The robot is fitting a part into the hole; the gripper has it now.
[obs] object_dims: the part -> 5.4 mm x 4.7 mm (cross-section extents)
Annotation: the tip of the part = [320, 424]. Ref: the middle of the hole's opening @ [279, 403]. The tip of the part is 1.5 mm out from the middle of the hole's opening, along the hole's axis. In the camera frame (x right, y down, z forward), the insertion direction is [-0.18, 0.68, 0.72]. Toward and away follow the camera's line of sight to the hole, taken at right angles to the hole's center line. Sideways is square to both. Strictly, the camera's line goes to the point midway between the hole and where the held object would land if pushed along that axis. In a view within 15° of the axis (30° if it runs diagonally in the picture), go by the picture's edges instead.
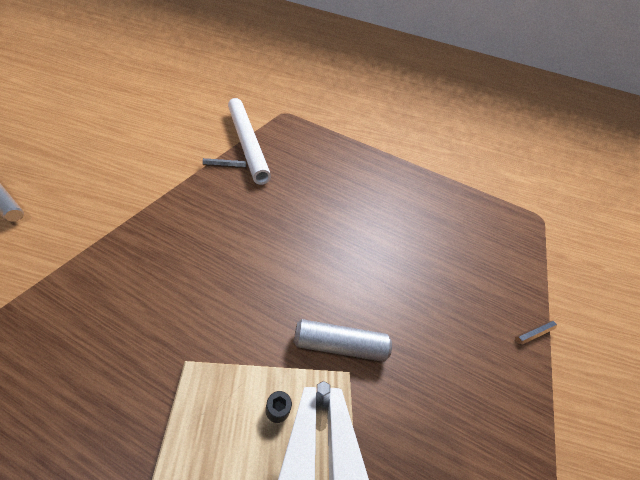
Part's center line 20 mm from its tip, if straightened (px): [329, 409]
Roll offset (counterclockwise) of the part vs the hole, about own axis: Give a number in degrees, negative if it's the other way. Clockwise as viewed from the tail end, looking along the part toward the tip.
-1
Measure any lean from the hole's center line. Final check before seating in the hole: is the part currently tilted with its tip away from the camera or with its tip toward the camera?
It is tilted with its tip 2° toward the camera.
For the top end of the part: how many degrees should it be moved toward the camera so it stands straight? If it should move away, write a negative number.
+2°
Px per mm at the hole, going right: 2.4
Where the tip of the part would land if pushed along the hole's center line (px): [319, 425]
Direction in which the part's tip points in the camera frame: [-0.04, 0.75, 0.66]
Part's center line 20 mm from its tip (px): [322, 403]
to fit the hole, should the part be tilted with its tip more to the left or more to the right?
left
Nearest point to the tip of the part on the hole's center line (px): [279, 402]
